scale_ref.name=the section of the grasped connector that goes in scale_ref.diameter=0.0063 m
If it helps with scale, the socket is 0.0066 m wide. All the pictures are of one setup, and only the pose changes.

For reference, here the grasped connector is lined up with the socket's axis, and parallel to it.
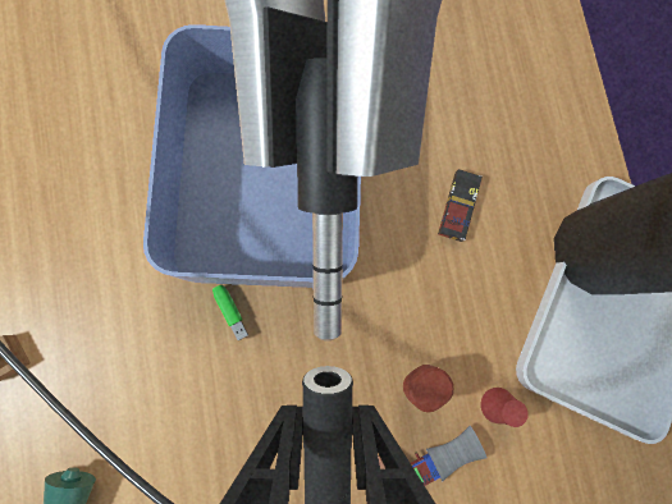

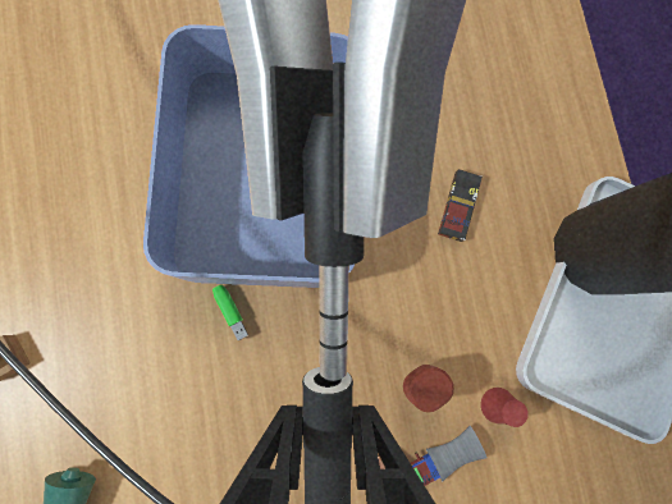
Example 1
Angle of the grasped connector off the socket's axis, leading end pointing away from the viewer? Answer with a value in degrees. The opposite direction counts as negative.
3
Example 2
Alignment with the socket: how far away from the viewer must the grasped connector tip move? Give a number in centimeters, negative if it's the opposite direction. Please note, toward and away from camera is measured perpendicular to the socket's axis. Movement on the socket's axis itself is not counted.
0.10
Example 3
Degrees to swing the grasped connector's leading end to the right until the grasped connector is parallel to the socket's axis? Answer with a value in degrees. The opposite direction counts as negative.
0
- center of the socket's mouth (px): x=327, y=379

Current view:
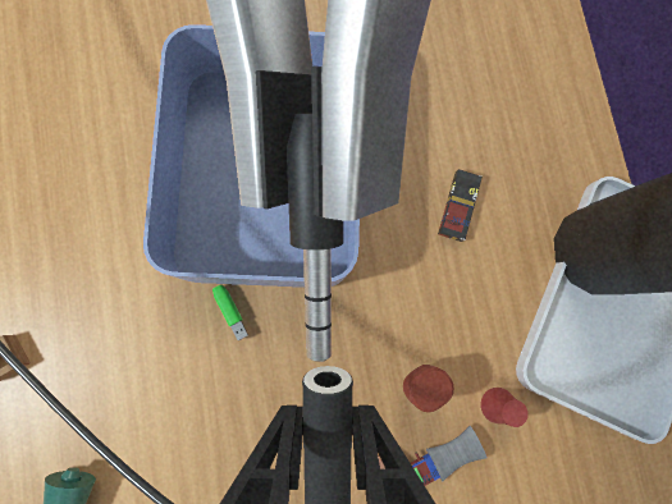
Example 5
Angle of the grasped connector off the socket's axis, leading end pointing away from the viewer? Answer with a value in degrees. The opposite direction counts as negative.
0
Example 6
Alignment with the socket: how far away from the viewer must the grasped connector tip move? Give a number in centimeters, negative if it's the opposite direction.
-0.68
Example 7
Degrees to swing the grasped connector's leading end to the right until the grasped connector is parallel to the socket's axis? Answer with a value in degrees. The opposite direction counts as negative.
-1
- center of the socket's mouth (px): x=327, y=379

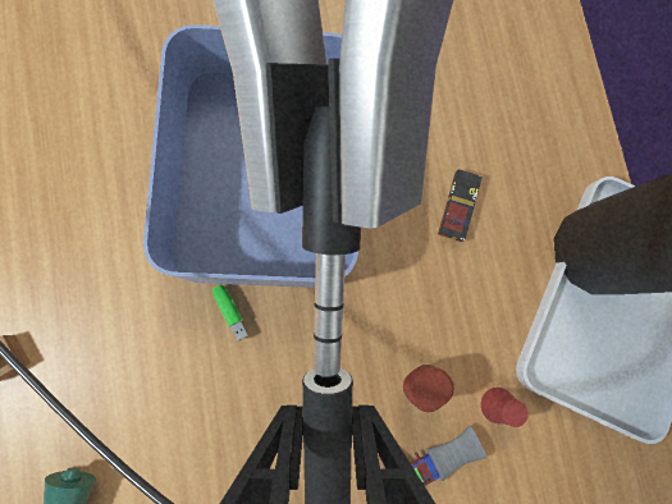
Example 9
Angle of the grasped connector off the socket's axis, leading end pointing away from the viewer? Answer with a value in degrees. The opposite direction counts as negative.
-2
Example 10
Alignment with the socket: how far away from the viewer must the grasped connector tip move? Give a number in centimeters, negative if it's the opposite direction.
0.17
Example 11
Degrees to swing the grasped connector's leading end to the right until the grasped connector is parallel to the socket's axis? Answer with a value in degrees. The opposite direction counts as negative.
2
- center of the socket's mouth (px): x=327, y=379

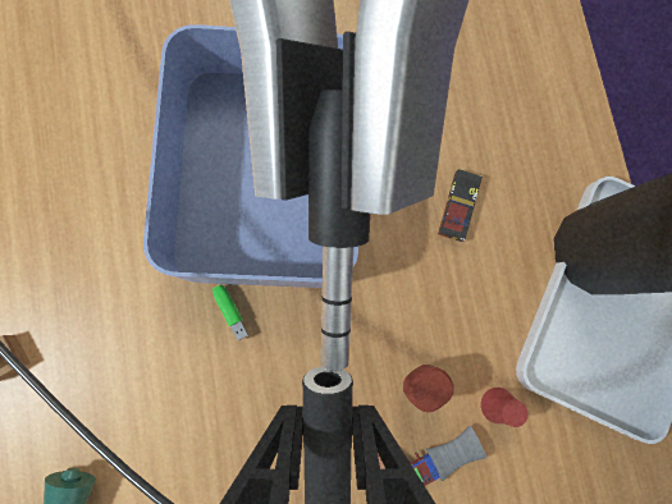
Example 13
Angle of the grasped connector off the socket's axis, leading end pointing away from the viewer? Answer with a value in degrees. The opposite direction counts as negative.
1
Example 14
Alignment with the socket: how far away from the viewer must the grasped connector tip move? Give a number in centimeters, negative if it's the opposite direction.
0.37
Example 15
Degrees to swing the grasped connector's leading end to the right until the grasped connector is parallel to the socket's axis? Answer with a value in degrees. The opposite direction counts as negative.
1
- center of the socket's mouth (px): x=327, y=379

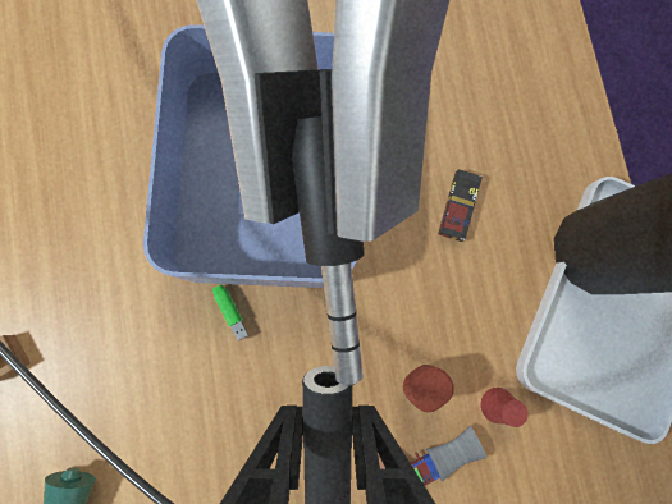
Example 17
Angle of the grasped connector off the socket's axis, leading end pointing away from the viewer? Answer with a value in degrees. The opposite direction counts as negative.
-1
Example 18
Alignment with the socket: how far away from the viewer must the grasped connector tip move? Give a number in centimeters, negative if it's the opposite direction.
0.28
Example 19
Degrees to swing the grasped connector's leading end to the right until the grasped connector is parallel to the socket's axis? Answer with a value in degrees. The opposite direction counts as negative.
-7
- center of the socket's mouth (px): x=327, y=379

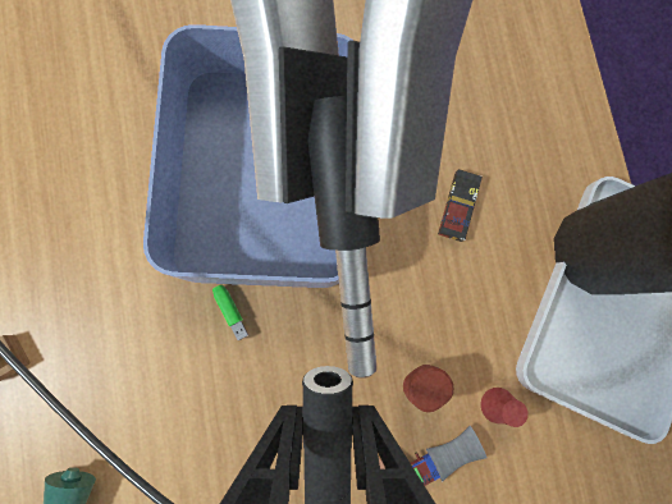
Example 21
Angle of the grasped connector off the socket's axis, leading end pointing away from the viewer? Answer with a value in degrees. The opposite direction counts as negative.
-3
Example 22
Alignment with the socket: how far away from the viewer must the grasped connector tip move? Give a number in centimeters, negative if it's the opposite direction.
0.48
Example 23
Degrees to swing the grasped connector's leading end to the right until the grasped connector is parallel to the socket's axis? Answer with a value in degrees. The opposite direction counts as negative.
-6
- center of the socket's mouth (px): x=327, y=379

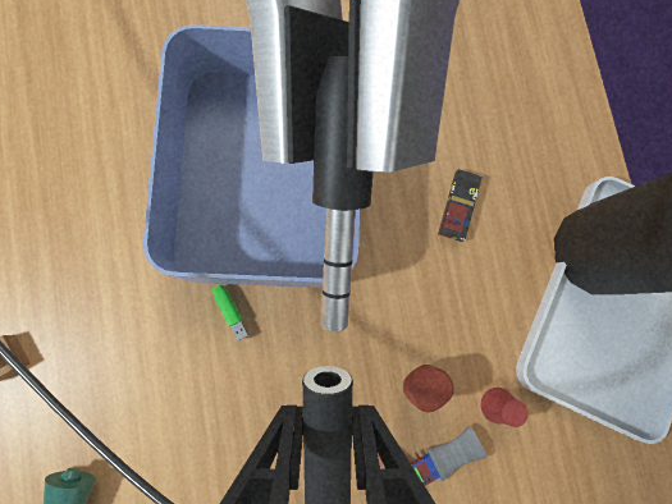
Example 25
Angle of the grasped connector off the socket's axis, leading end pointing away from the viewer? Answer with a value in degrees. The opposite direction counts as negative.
2
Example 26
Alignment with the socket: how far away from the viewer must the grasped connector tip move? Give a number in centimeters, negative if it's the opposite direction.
-0.29
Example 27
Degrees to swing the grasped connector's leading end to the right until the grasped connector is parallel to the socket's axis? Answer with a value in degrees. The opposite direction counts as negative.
3
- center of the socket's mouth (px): x=327, y=379
